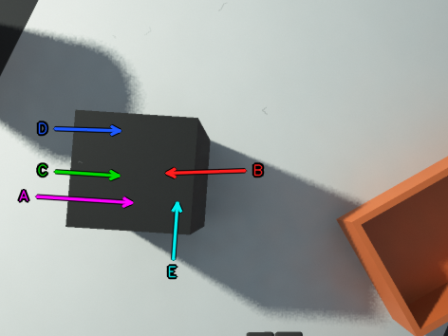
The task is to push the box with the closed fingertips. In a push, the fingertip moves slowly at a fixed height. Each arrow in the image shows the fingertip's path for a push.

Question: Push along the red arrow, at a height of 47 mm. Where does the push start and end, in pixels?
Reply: From (244, 170) to (167, 173)

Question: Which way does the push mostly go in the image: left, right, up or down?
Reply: left

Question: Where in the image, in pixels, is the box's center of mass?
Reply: (149, 176)

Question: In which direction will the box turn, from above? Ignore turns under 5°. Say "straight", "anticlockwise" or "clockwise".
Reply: straight
